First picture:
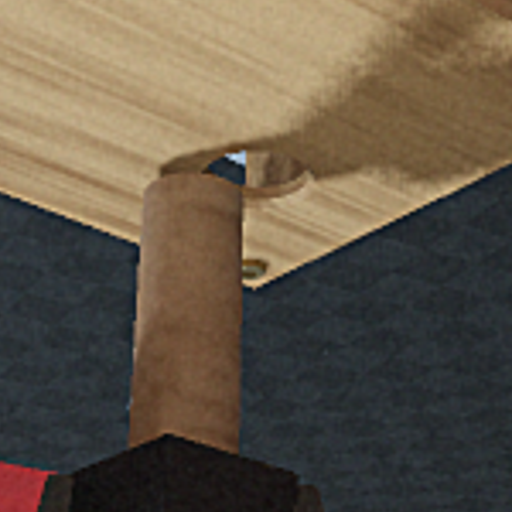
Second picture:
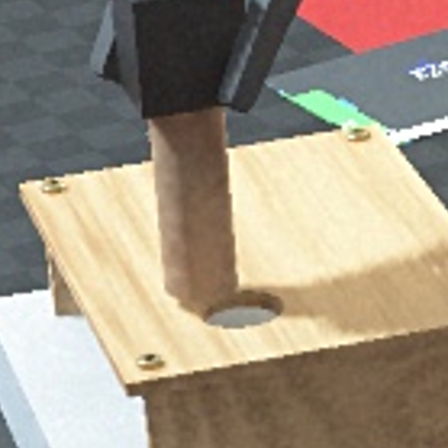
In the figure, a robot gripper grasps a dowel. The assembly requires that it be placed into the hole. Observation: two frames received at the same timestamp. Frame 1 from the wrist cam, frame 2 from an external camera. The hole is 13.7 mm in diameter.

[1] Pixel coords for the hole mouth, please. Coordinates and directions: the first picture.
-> [257, 181]

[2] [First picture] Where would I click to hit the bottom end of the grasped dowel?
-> [193, 197]

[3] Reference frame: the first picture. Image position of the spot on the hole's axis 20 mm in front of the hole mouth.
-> [256, 321]

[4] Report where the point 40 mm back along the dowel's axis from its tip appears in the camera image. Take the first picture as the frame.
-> [181, 501]

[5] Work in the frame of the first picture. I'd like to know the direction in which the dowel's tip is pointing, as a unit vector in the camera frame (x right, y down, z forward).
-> [0.04, -0.82, 0.57]

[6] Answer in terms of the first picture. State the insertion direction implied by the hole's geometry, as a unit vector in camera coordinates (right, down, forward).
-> [0.04, -0.82, 0.57]

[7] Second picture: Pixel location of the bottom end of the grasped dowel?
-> [201, 286]

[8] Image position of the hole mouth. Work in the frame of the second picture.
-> [240, 309]

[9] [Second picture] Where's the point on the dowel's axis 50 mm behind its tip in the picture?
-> [178, 19]

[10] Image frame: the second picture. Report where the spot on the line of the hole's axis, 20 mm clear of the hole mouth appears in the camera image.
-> [231, 205]

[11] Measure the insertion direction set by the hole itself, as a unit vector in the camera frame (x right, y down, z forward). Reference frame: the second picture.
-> [0.08, 0.88, 0.46]

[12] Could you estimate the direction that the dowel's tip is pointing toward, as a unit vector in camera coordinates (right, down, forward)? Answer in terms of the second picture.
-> [0.08, 0.89, 0.46]

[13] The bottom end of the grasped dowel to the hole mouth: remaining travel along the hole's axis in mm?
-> 2.7 mm

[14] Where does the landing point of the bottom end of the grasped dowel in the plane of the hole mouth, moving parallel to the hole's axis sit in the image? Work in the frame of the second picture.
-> [202, 299]

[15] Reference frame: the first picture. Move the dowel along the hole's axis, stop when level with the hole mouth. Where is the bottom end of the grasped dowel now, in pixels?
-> [193, 179]

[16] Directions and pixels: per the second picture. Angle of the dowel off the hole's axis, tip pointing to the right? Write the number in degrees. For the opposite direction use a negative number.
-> 0

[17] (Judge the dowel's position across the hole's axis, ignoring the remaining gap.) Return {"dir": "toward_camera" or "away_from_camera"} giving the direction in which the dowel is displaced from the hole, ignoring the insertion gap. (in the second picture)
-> {"dir": "away_from_camera"}

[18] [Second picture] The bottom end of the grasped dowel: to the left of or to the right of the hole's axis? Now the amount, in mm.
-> Left, 6.6 mm

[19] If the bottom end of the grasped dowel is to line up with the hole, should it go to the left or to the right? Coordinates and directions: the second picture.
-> Right
